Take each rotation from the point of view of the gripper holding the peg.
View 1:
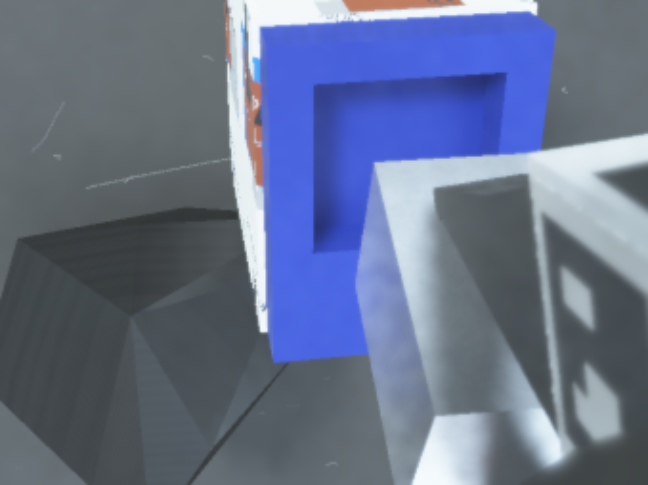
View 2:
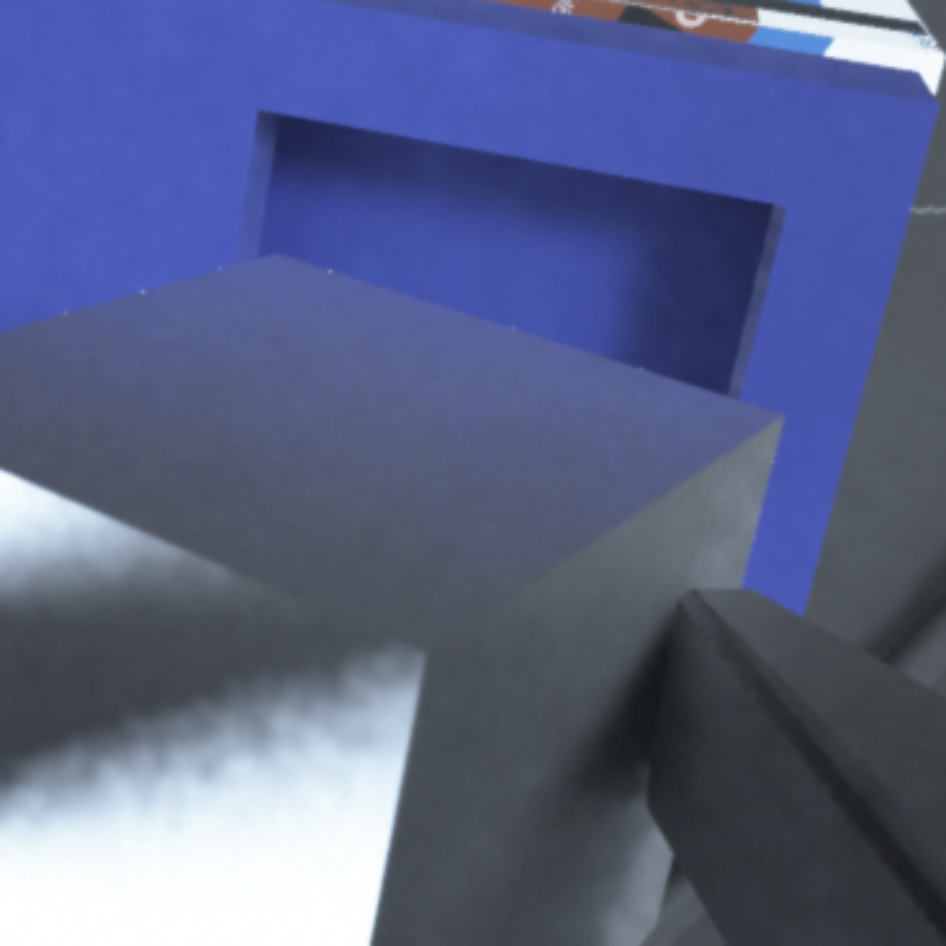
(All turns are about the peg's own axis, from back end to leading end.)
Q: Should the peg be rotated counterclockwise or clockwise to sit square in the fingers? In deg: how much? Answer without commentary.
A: 8.6° counterclockwise
